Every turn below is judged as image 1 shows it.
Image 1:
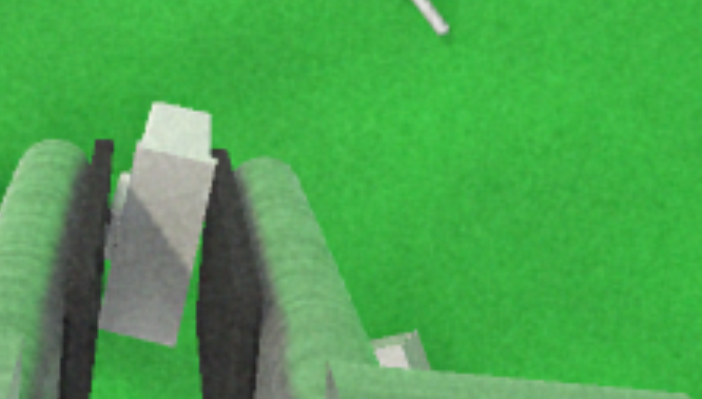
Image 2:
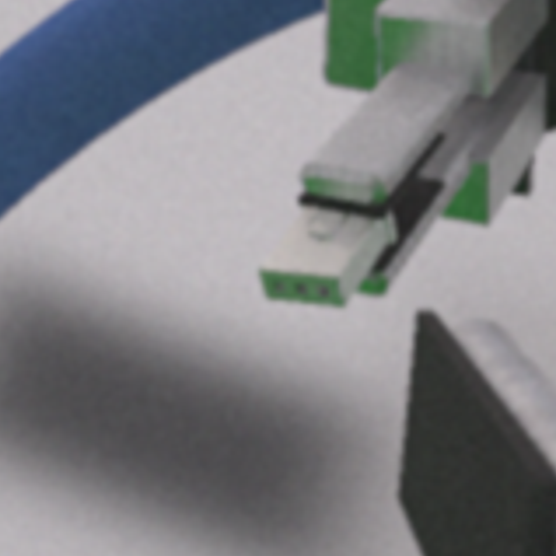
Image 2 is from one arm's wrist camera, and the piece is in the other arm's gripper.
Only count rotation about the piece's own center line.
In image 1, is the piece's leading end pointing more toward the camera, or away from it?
Away
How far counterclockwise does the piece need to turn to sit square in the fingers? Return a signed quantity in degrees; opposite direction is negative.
8
